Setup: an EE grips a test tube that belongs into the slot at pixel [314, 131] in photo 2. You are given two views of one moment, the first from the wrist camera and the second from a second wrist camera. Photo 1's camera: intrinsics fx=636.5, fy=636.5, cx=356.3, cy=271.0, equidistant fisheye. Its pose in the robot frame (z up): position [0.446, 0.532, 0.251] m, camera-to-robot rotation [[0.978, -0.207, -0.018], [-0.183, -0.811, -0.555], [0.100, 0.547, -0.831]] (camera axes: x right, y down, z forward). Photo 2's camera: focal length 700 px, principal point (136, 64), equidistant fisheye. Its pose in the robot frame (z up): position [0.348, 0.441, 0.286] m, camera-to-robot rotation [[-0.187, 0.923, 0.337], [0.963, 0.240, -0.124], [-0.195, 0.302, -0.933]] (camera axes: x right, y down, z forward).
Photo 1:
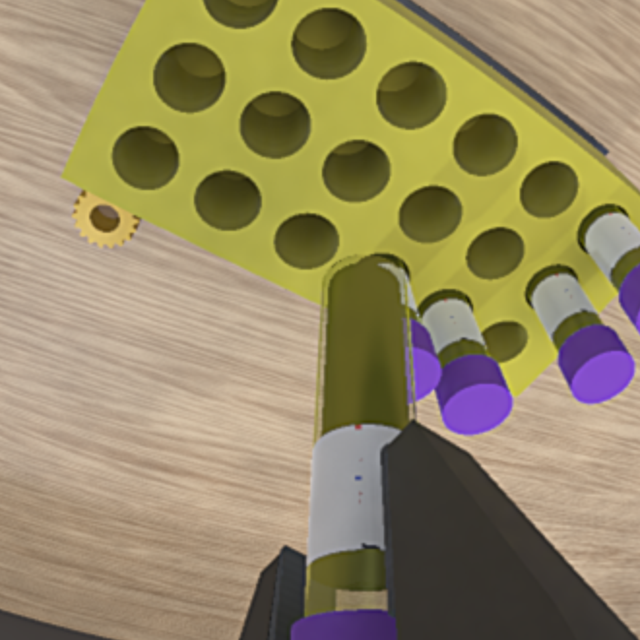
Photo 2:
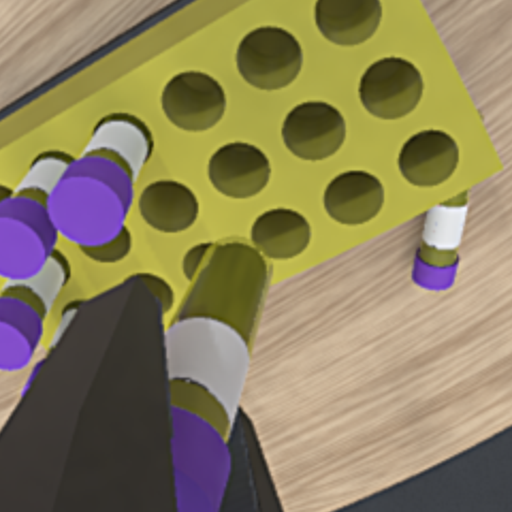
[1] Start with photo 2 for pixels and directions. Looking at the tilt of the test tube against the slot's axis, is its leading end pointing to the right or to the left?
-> right
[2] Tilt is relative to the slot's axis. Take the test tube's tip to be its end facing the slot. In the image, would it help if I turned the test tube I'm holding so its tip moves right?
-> No
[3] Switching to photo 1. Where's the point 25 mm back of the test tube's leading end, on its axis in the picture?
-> (365, 377)
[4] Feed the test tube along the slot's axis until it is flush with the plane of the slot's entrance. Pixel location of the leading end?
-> (341, 166)
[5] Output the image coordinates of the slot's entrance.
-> (275, 125)
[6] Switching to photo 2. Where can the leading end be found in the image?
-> (237, 267)
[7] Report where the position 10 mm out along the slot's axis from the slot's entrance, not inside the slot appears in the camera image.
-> (315, 144)
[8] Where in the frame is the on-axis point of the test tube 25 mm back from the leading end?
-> (219, 316)
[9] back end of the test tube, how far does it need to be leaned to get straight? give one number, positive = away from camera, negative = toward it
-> +9°
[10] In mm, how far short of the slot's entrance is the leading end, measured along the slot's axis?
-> 60 mm
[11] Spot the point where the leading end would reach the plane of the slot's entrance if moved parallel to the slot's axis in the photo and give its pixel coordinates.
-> (250, 161)
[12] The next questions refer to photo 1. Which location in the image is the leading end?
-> (364, 283)
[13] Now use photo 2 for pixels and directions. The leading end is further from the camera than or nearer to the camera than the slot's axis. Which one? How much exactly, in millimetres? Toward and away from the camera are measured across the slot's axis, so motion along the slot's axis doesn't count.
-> 11 mm further
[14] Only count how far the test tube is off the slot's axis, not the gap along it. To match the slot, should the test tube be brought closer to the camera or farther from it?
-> Closer
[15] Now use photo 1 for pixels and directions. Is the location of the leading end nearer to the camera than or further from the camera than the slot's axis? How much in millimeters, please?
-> 15 mm further
